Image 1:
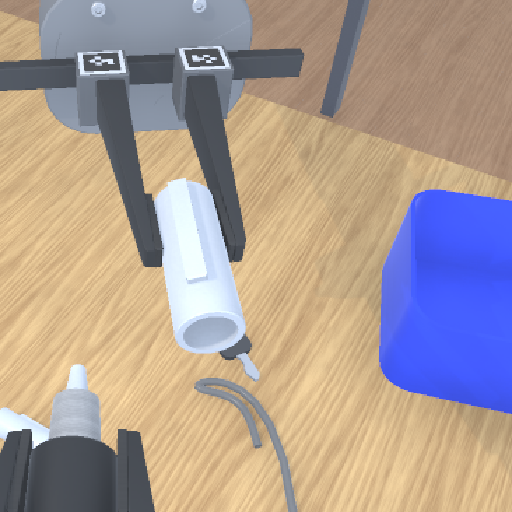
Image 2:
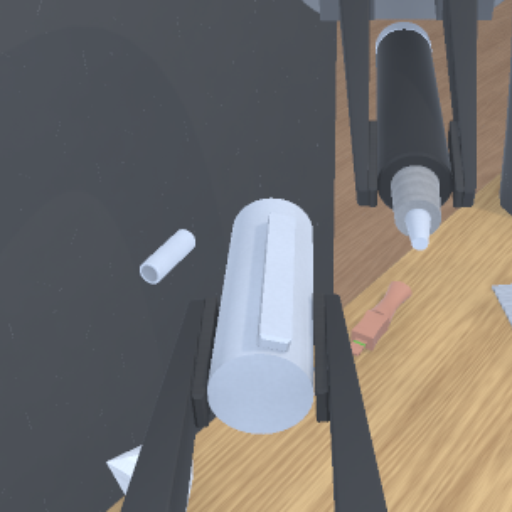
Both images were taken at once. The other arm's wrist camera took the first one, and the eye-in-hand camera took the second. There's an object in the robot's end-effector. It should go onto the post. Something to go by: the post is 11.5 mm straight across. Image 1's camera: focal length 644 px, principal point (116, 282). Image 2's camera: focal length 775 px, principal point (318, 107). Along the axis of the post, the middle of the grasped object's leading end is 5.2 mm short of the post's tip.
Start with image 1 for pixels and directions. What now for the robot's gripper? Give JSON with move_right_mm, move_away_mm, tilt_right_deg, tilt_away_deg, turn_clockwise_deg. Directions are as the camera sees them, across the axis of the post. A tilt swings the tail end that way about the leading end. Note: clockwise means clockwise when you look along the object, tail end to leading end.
{"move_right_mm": -30.8, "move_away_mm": 4.7, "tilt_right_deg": 4, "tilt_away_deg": 3, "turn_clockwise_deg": 0}
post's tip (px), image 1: (78, 368)
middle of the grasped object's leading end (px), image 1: (210, 333)
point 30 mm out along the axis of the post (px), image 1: (82, 275)
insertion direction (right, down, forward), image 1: [0.00, 0.73, -0.69]
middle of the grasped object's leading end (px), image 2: (272, 231)
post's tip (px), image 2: (420, 243)
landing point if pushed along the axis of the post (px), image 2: (275, 216)
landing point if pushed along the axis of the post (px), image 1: (212, 351)
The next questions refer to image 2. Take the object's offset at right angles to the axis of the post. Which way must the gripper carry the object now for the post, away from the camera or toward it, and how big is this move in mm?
Away from the camera, 5 mm.
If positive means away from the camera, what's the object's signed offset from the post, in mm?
-5 mm
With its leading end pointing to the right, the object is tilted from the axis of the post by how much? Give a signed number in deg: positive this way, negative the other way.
-4
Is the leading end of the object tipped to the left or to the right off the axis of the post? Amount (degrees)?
left, 4°
